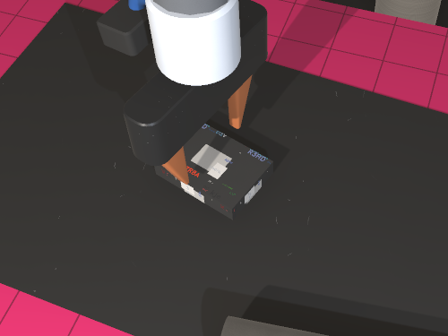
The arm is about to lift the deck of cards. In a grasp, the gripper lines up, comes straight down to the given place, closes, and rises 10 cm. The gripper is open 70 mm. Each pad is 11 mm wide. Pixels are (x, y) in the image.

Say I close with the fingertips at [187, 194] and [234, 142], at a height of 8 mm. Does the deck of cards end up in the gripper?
Yes.
